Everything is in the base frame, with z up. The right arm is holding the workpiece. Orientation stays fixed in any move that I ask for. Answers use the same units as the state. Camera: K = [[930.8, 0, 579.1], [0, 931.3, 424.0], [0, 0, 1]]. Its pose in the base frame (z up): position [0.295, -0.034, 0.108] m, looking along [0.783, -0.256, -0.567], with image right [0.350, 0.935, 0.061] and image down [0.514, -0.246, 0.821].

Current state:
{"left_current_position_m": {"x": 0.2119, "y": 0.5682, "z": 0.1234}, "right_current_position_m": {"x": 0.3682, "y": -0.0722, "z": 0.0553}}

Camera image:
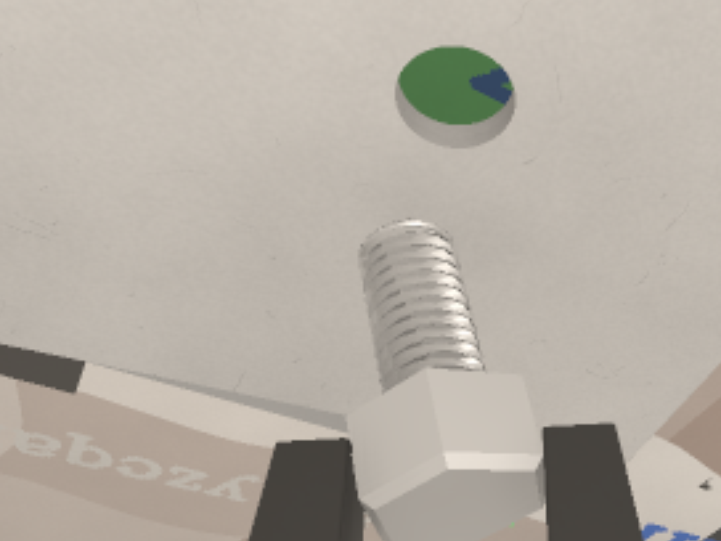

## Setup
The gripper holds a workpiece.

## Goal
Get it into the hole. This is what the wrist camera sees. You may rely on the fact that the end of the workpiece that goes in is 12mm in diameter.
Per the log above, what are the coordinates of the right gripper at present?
{"x": 0.3682, "y": -0.0722, "z": 0.0553}
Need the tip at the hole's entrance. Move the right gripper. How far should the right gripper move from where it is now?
{"x": -0.0116, "y": 0.0124, "z": -0.0081}
